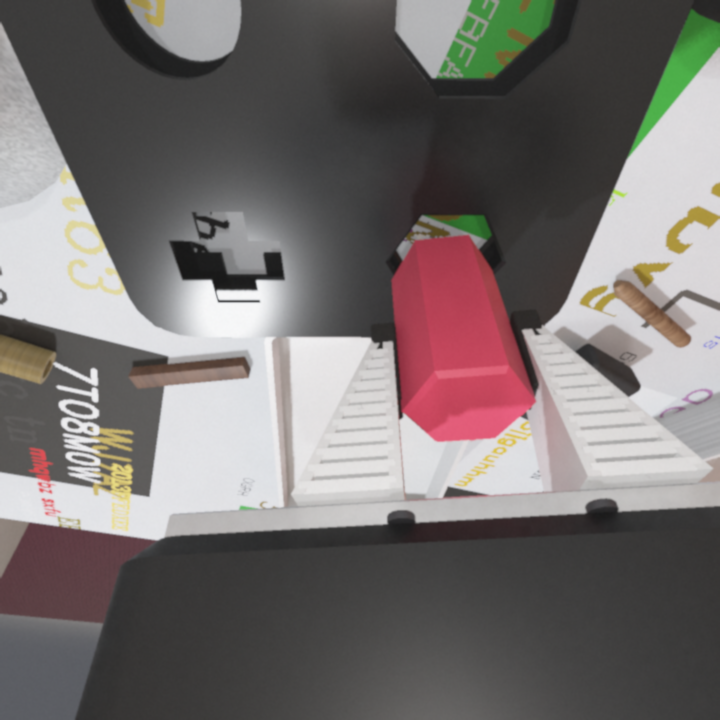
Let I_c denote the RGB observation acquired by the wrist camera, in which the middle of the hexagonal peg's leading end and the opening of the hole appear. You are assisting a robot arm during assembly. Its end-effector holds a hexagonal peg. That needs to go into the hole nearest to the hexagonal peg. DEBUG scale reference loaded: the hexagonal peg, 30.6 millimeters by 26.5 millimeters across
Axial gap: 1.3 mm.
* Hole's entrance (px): (445, 262)
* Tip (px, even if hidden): (440, 273)
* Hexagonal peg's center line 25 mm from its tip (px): (452, 327)
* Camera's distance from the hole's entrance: 14.5 cm
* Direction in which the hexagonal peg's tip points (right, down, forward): [0.00, -0.73, 0.69]
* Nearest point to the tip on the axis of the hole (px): (446, 264)
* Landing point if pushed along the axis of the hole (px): (440, 270)
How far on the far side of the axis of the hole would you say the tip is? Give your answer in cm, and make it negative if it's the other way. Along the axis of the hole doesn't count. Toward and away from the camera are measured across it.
0.25
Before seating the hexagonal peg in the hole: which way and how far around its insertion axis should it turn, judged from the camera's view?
clockwise 7.1°
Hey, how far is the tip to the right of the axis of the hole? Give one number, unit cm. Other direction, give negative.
-0.21
